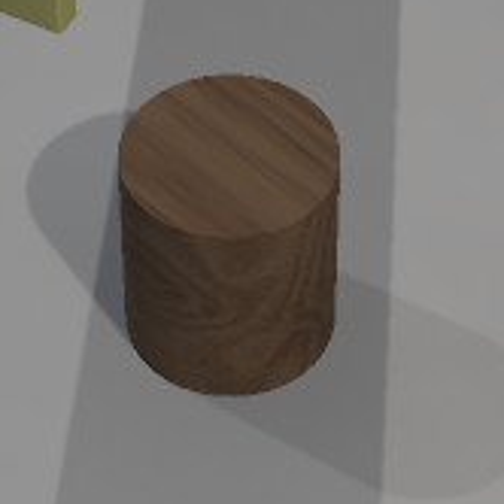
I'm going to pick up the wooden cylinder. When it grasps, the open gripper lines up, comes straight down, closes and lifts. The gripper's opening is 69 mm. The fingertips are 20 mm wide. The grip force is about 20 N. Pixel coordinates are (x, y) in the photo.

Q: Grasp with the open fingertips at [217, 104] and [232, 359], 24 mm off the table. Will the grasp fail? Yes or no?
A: No
